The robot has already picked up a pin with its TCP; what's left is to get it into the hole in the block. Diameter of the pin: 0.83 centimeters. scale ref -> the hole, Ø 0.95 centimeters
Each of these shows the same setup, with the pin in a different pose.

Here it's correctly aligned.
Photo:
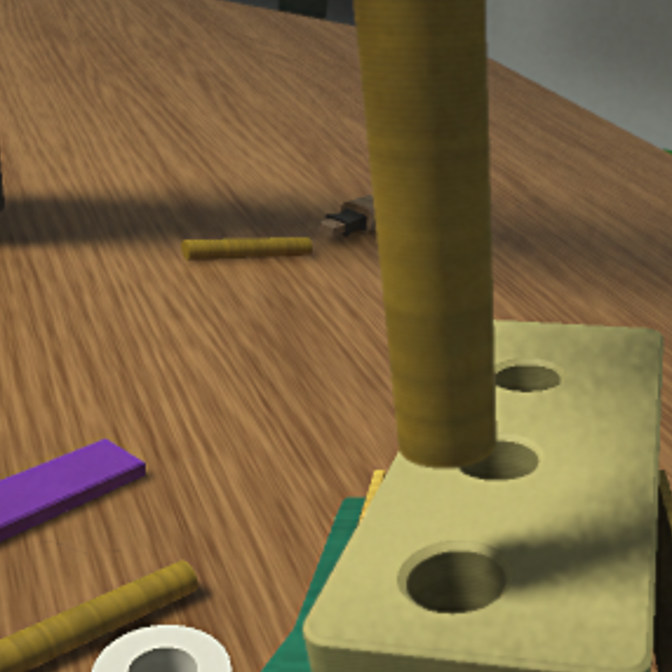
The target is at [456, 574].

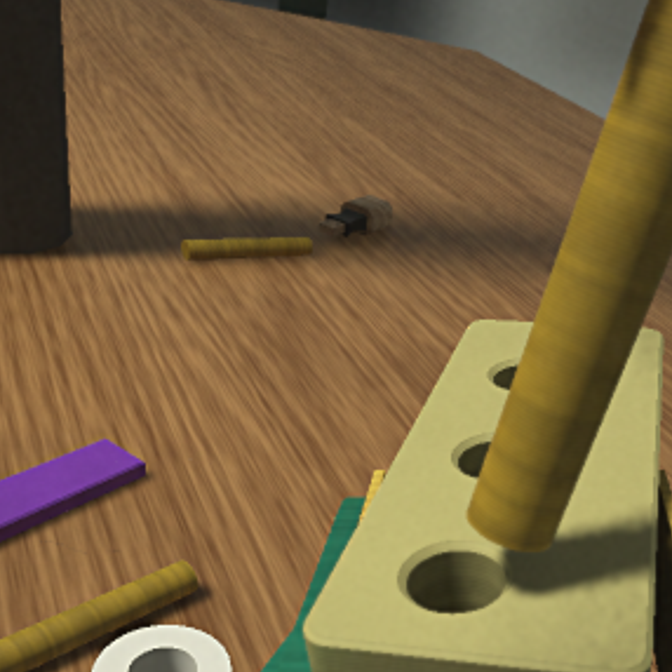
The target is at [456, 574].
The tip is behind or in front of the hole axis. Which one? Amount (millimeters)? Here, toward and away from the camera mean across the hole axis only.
Behind, 0.2 mm

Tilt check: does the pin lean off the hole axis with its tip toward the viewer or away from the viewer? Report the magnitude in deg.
Toward, 6.2°
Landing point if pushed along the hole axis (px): [510, 571]

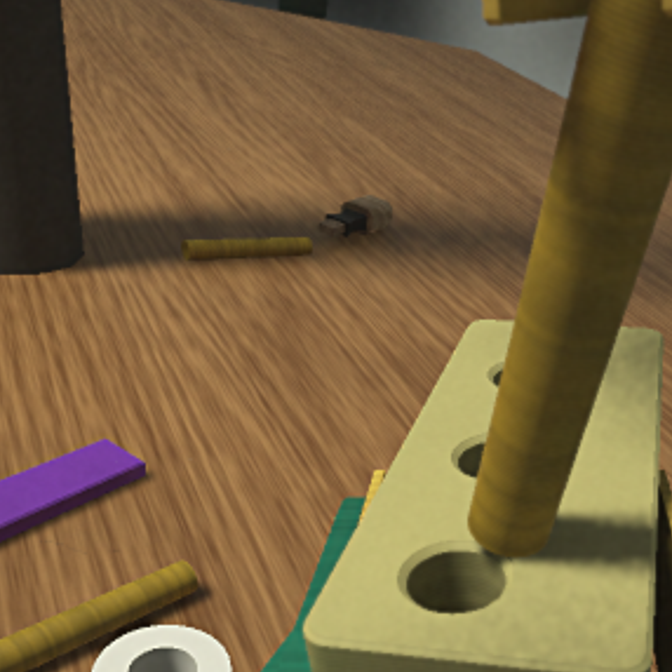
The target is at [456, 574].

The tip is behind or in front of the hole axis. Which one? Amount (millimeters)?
Behind, 5.7 mm

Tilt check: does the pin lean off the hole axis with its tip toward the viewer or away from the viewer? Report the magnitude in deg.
Away, 10.2°
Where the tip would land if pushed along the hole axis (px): [508, 536]

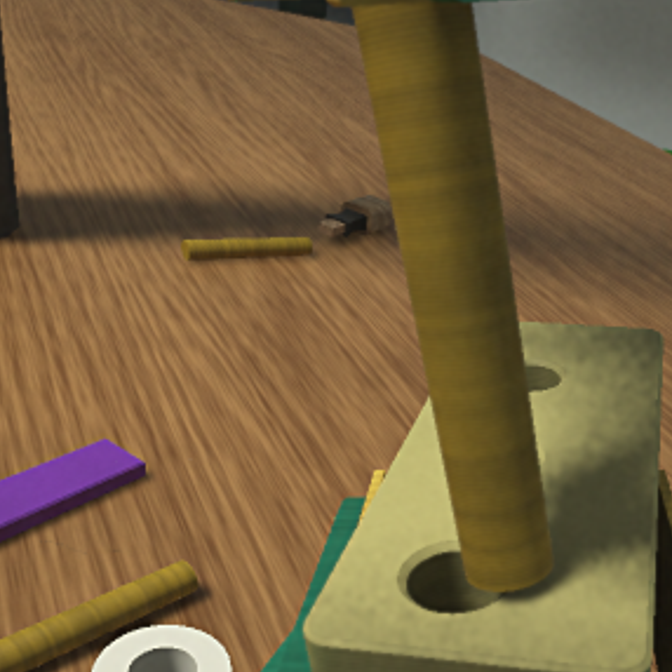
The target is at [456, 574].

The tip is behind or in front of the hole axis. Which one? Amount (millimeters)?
In front, 0.4 mm

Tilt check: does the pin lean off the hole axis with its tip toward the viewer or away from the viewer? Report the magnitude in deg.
Toward, 8.4°
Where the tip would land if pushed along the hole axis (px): [509, 575]

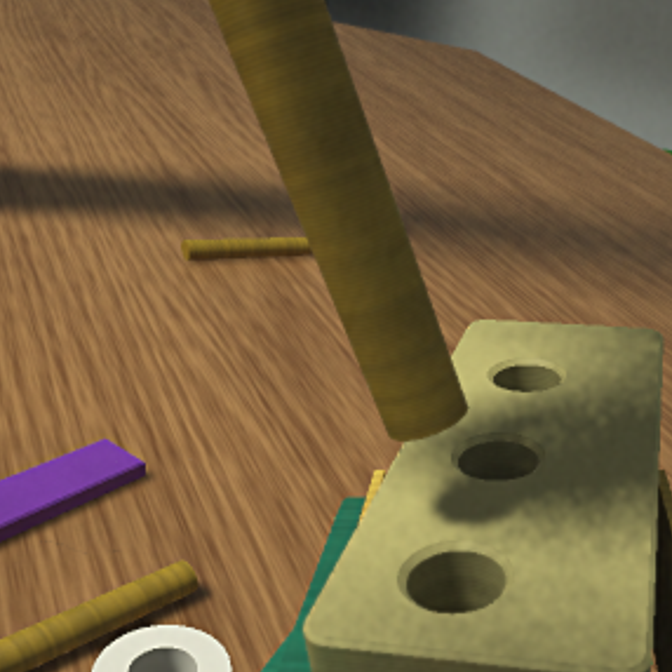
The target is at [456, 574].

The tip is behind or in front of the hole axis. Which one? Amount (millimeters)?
Behind, 11.1 mm

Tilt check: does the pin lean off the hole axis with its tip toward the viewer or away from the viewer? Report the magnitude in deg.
Toward, 5.4°
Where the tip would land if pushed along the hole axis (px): [434, 509]

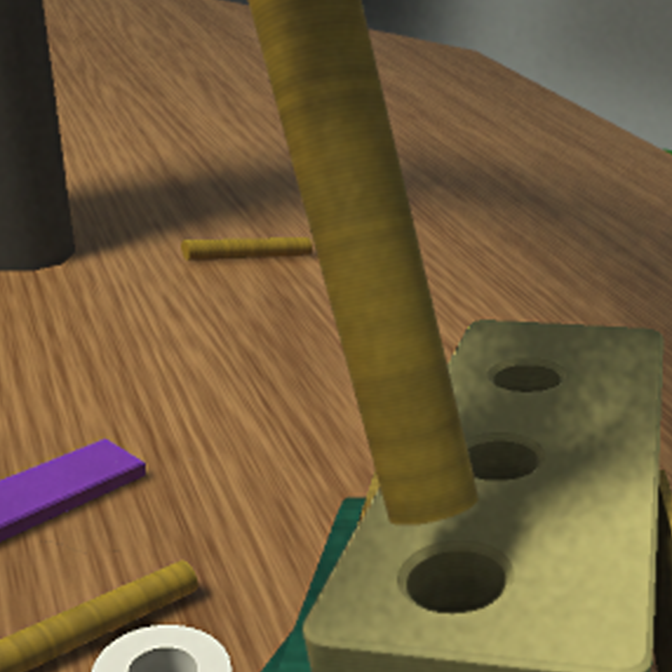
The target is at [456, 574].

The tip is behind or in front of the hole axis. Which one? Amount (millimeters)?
Behind, 1.0 mm

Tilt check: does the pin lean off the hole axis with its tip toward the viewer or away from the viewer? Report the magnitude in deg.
Toward, 17.8°
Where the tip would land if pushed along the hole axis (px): [438, 569]
